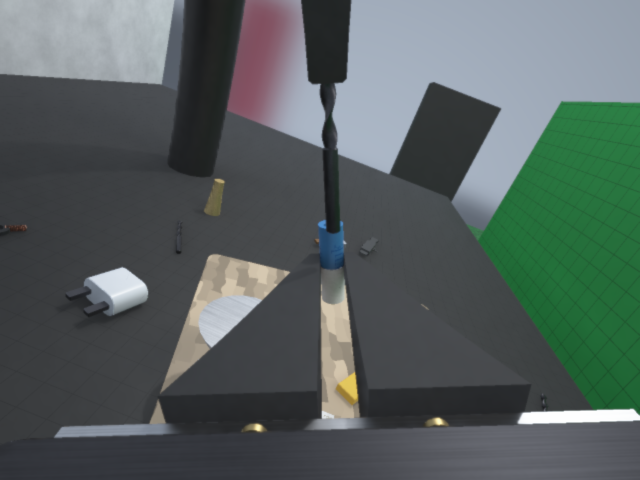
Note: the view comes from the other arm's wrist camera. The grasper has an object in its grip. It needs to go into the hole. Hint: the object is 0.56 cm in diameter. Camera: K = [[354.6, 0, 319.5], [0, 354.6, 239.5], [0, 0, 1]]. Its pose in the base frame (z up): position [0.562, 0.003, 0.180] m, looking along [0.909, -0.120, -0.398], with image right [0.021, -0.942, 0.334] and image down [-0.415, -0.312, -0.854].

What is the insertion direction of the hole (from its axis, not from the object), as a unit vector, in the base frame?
[0.00, -0.38, -0.93]
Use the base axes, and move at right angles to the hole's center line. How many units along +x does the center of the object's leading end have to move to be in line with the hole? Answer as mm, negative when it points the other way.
9.7
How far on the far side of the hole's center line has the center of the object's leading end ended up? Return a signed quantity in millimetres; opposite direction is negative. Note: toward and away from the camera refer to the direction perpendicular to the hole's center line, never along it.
-9.7
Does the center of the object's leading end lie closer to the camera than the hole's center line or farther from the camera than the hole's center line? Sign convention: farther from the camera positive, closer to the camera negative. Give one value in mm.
-9.7
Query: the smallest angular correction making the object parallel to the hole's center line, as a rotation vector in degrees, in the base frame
[0, -2, 1]
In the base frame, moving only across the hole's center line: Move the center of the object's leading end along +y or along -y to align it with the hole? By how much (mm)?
1.0 mm +y
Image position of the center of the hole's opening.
[330, 223]
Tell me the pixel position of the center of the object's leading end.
[333, 231]
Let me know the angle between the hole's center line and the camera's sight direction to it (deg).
68
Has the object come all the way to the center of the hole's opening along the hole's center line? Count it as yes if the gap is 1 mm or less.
yes
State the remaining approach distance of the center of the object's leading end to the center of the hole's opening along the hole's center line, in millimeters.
0.7 mm
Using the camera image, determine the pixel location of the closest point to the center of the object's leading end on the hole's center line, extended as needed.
[330, 222]
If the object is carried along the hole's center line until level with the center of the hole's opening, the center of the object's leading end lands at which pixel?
[333, 233]
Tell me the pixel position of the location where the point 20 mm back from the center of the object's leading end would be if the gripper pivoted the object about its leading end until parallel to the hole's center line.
[331, 180]
